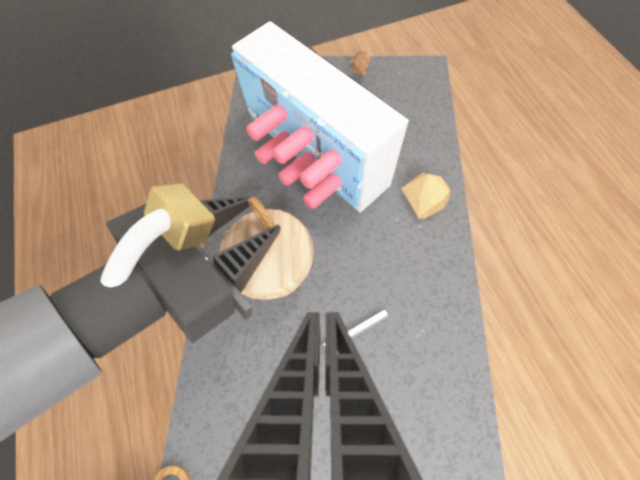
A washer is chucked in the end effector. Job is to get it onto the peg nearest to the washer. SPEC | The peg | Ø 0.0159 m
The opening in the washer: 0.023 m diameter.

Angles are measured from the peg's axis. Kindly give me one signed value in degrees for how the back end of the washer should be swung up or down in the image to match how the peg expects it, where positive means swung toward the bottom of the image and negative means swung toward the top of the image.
+4°
